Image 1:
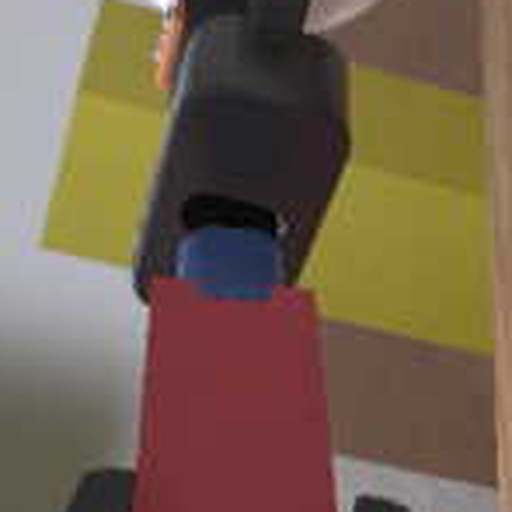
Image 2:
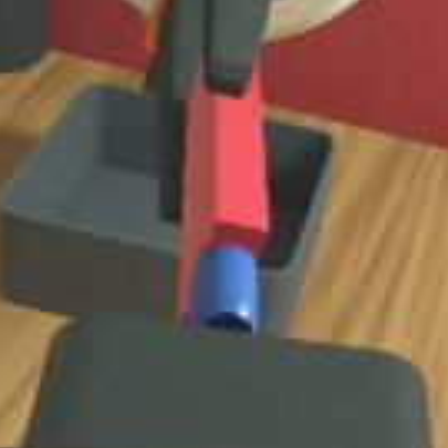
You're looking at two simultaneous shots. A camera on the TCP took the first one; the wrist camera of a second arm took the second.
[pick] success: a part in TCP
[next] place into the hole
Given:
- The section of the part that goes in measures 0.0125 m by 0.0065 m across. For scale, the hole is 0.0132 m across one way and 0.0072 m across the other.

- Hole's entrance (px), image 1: (231, 221)
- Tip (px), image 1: (230, 246)
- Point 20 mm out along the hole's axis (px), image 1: (220, 329)
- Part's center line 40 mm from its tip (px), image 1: (232, 502)
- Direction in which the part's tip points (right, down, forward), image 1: [-0.02, -0.58, 0.81]
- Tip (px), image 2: (221, 348)
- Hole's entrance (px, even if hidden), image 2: (235, 400)
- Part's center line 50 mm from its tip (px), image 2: (220, 122)
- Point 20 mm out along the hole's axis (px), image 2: (244, 276)
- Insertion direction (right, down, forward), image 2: [-0.06, 0.63, -0.77]
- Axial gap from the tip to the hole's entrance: 7.3 mm
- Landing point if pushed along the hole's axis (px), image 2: (216, 397)
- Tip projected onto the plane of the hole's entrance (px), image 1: (234, 209)
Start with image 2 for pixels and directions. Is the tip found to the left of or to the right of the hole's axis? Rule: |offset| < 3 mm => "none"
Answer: none
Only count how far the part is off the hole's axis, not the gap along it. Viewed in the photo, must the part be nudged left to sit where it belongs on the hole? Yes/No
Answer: No
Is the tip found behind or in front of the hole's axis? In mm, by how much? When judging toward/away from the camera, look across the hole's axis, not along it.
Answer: In front, 0.2 mm
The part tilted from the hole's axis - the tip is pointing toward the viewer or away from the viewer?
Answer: Toward
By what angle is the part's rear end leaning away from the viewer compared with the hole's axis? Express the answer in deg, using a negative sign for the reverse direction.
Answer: 2.9
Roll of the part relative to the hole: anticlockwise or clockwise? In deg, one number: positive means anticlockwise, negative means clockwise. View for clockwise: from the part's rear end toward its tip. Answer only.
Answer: 9.2
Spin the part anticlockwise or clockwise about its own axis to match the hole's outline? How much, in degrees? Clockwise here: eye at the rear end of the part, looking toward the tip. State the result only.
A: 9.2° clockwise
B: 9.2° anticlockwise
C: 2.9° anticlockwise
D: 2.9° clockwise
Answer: A
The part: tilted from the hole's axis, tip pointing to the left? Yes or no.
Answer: No
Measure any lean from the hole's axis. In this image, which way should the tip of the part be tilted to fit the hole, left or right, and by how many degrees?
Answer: Left, 3.7 degrees
